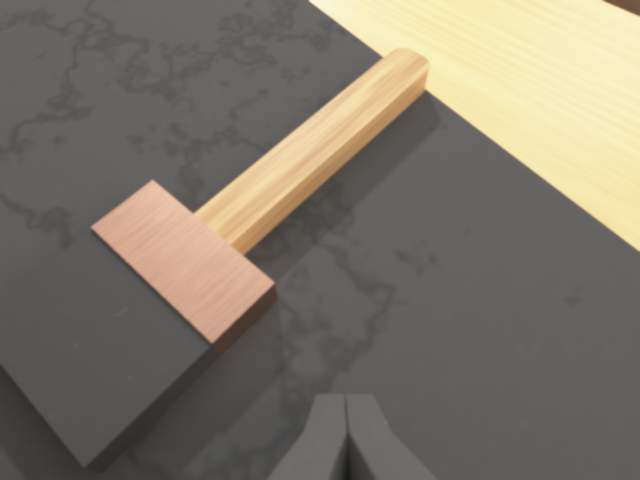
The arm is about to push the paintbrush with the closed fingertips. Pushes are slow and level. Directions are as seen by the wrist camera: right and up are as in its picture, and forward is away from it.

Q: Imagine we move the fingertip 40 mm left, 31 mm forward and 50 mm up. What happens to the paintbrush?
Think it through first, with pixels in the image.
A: The push goes from [344, 432] to [220, 250].
In the image, it goes mostly up.
The center of mass is at [209, 242].
The push's line passes through the center of mass.
Pushing up, through the center of mass, slides it with almost no turn.
Answer: It slides along with almost no turn.
